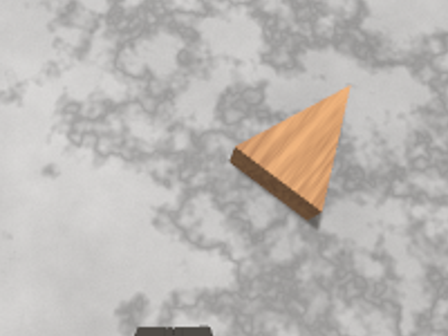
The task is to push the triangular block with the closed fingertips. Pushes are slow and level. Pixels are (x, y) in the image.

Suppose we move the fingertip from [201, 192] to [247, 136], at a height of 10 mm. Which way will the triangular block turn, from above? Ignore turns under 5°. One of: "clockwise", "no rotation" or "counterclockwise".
clockwise

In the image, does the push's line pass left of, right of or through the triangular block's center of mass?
Left of it

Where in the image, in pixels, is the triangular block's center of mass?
[296, 154]

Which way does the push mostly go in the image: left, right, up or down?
up
